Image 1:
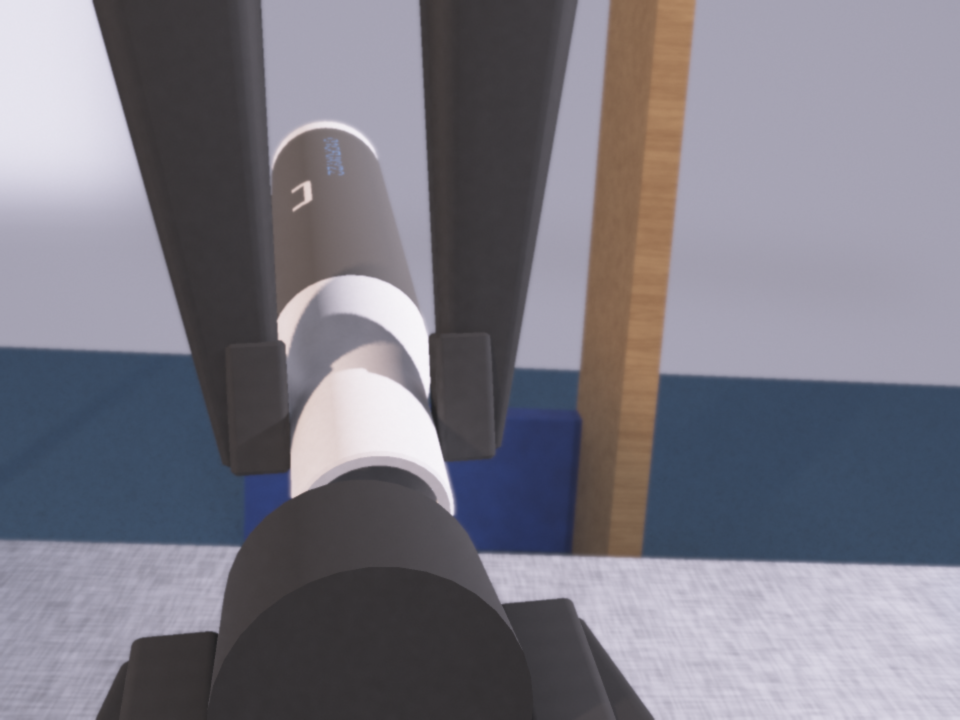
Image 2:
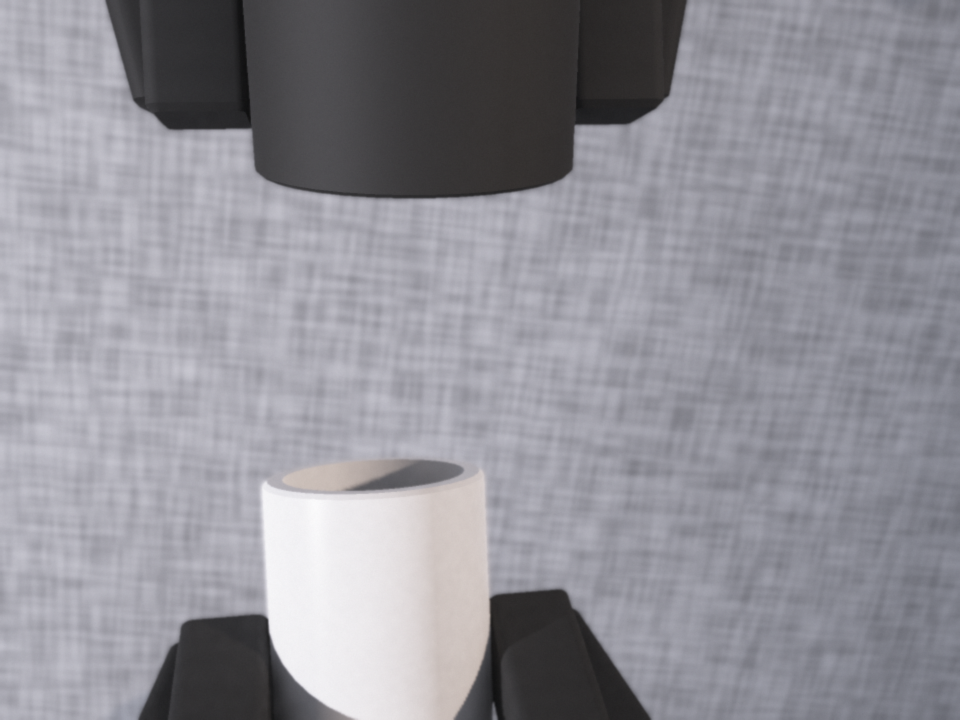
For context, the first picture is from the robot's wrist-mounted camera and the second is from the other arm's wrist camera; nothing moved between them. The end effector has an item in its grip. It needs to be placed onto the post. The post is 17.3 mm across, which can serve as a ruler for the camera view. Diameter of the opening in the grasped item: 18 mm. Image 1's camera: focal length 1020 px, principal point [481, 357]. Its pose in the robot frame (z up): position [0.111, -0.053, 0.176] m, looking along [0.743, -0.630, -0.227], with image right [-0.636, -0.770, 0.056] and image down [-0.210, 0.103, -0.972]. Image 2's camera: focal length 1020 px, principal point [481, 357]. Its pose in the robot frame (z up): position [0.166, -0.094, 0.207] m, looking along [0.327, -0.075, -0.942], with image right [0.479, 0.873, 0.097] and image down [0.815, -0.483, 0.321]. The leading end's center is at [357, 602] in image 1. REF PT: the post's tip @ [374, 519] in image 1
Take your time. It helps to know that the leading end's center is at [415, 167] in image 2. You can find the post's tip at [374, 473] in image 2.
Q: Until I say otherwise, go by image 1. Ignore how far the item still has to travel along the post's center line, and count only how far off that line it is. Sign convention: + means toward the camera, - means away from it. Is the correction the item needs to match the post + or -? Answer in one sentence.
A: The correction is -.
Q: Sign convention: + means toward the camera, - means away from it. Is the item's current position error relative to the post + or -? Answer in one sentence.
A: The error is +.
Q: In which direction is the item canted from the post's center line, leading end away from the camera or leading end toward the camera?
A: Away
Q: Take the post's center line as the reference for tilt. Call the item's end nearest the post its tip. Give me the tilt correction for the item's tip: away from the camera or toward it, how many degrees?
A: Toward the camera, 17°
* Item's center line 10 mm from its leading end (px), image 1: [365, 661]
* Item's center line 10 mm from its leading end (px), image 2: [413, 14]
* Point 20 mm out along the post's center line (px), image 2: [362, 217]
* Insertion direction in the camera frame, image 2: [0.04, 1.00, 0.06]
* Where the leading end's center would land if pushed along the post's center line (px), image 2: [428, 492]
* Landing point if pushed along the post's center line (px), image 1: [341, 449]
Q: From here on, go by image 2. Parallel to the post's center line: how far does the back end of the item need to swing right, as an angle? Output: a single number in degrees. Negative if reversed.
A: -1
